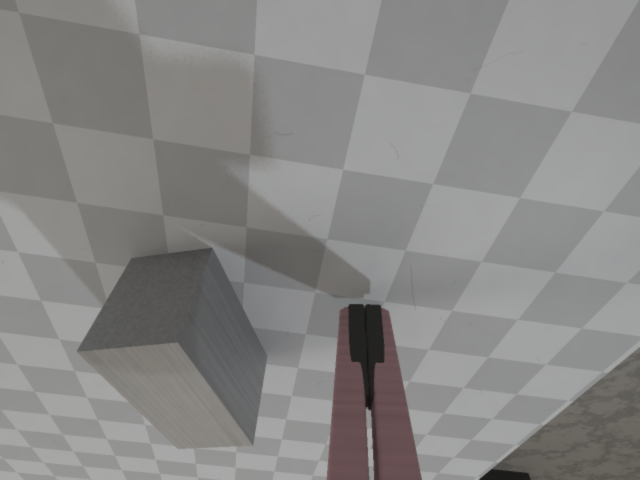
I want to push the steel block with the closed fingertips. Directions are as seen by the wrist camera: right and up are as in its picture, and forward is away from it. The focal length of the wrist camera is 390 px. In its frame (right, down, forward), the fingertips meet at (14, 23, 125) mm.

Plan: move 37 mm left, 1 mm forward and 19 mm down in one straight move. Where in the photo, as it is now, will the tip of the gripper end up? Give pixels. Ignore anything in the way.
(247, 369)

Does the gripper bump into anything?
Yes

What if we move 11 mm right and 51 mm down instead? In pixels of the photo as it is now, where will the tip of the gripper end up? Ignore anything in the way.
(399, 471)

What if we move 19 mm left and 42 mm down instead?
(305, 444)

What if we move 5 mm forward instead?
(362, 309)
